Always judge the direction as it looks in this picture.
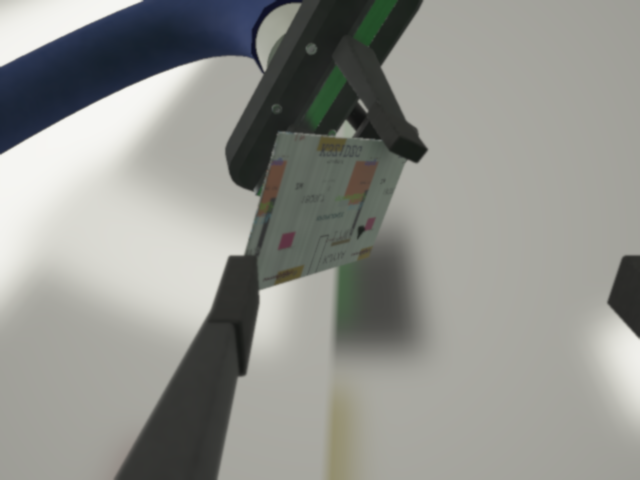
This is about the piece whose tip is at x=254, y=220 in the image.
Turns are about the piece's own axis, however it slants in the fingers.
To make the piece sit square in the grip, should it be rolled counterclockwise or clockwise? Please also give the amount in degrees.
clockwise, 18.0°
